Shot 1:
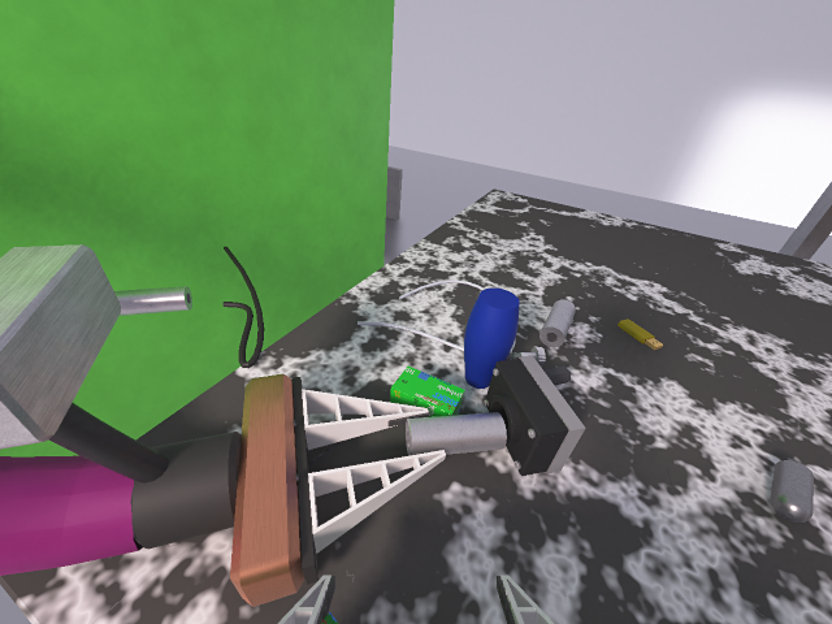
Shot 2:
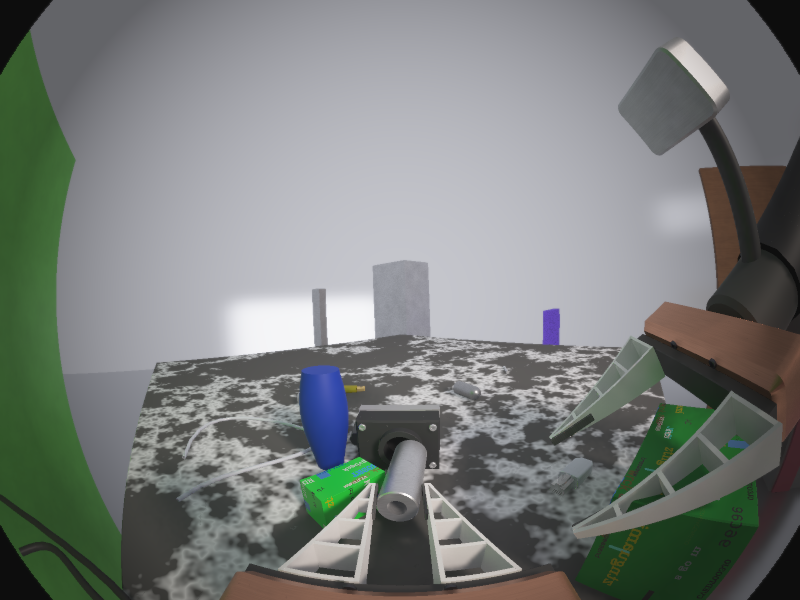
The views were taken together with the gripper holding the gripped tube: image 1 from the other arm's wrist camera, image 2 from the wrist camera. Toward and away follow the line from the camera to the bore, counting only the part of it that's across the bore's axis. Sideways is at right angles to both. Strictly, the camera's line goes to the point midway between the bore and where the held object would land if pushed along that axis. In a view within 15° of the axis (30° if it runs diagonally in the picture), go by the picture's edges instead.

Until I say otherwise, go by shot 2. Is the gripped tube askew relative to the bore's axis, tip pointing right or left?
Right
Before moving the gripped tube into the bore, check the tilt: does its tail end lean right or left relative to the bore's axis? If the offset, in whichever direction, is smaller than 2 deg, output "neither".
Left
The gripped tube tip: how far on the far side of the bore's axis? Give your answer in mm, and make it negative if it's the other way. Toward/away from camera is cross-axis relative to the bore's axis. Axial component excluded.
-1.0
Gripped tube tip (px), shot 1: (499, 430)
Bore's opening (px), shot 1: (499, 419)
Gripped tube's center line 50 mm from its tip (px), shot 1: (427, 436)
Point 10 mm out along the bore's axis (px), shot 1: (486, 421)
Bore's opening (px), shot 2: (400, 451)
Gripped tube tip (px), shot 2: (410, 453)
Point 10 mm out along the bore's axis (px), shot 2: (399, 457)
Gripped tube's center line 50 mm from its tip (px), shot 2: (400, 494)
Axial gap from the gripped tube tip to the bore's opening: 4.1 mm
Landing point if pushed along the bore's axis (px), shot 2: (410, 450)
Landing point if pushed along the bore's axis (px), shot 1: (504, 429)
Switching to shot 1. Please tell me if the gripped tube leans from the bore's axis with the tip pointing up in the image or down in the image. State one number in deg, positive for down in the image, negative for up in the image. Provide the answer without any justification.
4
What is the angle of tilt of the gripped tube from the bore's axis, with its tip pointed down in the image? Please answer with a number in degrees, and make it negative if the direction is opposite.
4
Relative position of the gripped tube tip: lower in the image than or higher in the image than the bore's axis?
Lower
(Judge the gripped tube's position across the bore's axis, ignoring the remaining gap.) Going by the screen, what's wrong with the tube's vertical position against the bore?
It's low
